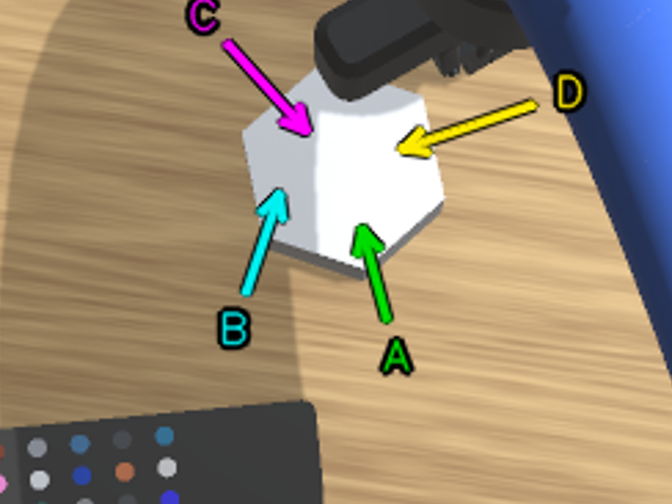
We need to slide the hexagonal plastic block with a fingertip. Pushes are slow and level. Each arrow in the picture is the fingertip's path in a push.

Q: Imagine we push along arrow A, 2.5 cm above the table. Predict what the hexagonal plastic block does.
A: It slides along with almost no turn.

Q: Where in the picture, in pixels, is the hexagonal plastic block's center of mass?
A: [342, 173]

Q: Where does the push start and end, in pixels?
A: From [386, 319] to [362, 229]
